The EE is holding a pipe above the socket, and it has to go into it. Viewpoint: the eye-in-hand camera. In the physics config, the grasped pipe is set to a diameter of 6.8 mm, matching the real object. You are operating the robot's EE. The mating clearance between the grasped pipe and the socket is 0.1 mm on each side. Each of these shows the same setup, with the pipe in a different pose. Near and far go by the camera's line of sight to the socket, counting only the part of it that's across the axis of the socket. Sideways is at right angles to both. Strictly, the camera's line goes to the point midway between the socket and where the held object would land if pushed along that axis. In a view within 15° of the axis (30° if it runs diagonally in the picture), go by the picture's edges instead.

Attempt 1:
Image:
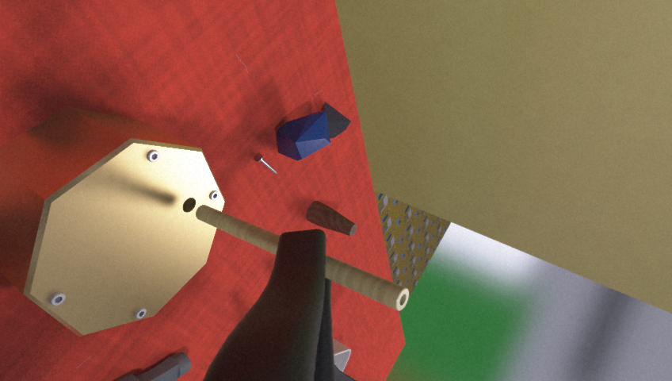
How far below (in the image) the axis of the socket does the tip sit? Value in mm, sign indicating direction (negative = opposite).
0.0
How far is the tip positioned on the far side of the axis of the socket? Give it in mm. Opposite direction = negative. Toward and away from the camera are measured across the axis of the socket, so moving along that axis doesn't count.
0.1
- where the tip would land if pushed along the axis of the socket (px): (189, 205)

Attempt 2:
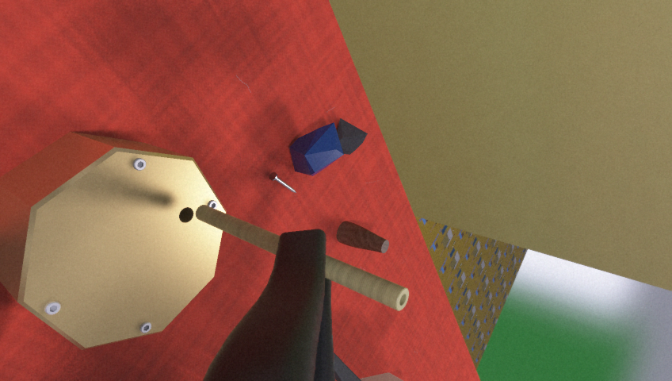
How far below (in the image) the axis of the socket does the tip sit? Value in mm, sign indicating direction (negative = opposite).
-3.8
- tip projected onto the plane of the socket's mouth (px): (189, 206)

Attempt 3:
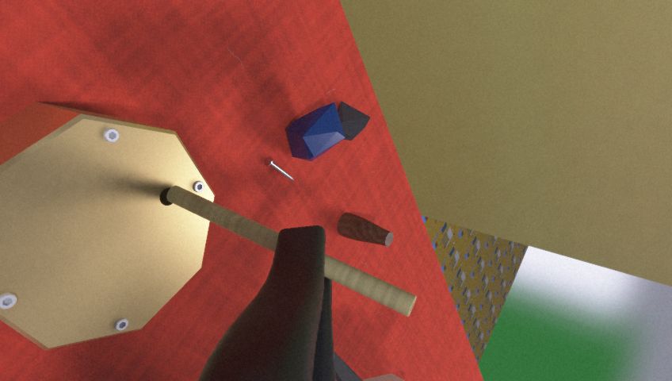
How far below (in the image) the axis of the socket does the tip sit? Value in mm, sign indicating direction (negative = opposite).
-1.9
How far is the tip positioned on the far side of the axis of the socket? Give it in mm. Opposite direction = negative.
0.8
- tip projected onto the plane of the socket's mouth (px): (172, 193)

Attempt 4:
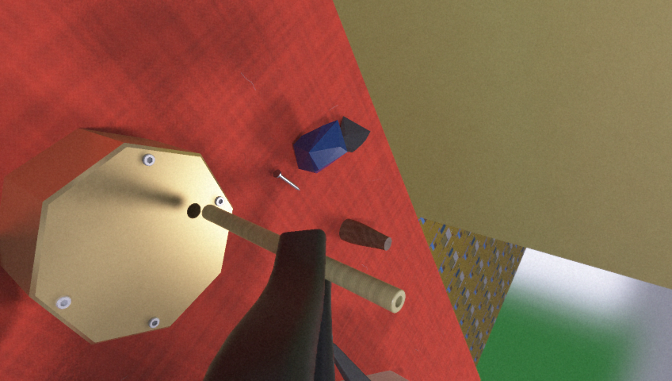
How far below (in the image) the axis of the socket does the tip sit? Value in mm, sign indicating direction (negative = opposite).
-2.1
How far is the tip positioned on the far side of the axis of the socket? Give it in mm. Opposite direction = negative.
0.6
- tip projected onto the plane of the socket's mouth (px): (197, 207)

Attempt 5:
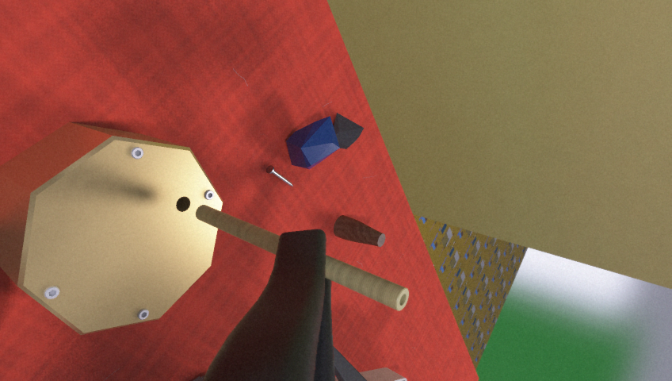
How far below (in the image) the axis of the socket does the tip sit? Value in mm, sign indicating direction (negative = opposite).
0.0
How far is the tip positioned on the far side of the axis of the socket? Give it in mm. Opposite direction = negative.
0.0
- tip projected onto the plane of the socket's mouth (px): (183, 204)

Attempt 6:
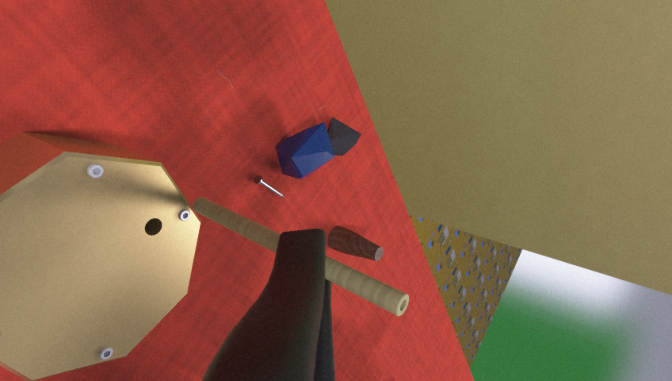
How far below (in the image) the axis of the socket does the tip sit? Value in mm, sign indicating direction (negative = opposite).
-15.9
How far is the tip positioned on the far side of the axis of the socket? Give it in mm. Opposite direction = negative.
13.1
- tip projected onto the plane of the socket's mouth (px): (198, 203)

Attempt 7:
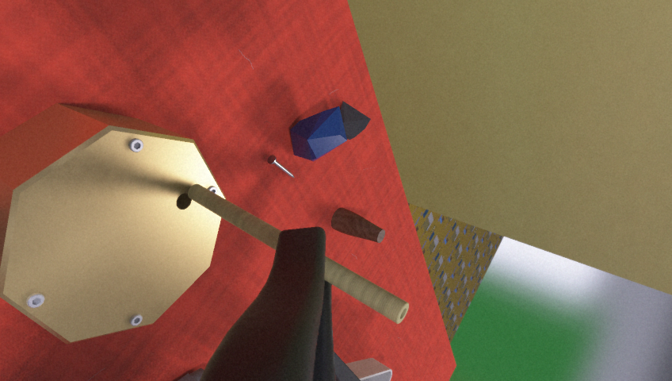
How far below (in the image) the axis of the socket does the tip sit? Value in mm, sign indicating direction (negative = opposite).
-5.5
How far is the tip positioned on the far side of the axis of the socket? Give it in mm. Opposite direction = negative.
2.0
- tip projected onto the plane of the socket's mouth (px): (194, 191)

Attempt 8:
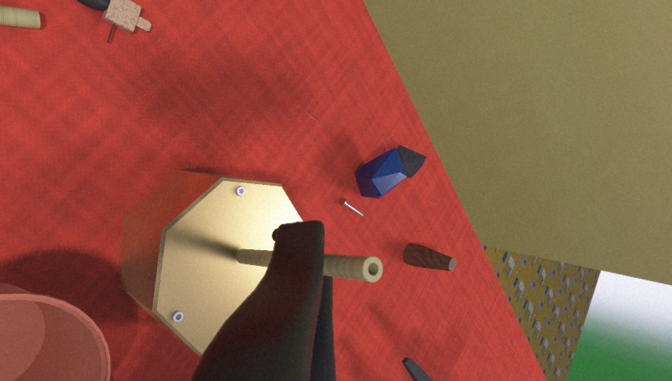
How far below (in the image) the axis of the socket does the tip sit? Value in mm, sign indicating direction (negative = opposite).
14.8
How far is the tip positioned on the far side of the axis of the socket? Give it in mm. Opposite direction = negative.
-15.8
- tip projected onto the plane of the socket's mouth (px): (241, 255)
